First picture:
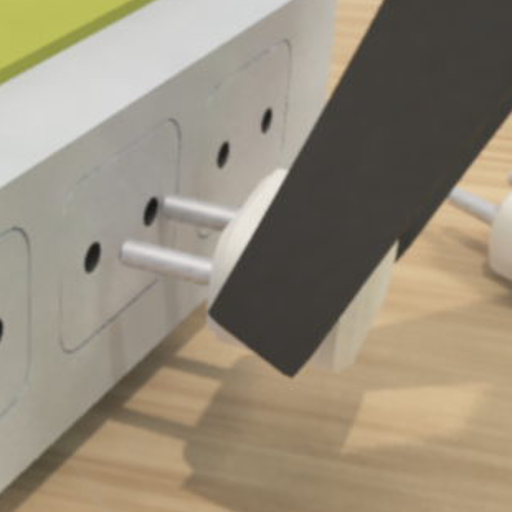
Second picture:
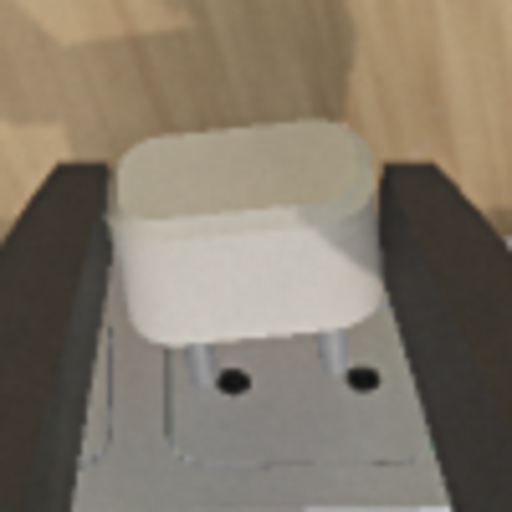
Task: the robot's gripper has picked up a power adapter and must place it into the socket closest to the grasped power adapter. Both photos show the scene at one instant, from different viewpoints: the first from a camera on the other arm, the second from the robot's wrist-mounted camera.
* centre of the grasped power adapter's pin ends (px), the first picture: [144, 227]
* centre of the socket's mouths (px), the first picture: [122, 233]
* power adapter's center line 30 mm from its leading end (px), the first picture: [321, 270]
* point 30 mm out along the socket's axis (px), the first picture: [292, 285]
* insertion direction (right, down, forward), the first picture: [-0.84, -0.26, 0.48]
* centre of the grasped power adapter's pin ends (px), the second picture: [269, 372]
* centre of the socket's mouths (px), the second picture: [298, 380]
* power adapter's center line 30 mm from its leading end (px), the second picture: [244, 219]
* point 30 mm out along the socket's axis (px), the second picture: [307, 230]
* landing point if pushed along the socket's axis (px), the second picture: [269, 380]
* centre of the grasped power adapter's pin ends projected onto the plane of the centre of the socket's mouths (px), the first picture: [135, 224]
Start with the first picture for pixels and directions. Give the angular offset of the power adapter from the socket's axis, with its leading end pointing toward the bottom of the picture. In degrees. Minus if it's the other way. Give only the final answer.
3
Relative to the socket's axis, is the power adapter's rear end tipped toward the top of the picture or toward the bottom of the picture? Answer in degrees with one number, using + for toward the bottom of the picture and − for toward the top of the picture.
-3
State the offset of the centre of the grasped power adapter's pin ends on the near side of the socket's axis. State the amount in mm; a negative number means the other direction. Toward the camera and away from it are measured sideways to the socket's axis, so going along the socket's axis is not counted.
-4
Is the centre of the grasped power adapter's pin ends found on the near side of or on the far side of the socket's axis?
far side
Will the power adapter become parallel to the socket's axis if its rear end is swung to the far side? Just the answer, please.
no
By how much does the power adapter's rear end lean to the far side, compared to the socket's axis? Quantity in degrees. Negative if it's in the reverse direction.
8
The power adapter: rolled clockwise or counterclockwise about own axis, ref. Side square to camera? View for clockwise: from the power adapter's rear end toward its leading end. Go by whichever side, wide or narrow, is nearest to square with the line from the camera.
counterclockwise
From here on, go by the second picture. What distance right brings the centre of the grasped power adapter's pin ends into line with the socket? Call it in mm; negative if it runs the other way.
4
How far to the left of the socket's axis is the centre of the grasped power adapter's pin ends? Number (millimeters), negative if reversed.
4
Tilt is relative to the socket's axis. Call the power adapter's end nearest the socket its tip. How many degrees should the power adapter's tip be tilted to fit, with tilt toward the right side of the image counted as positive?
-8°
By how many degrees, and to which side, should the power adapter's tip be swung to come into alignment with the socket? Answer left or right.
8 degrees, left
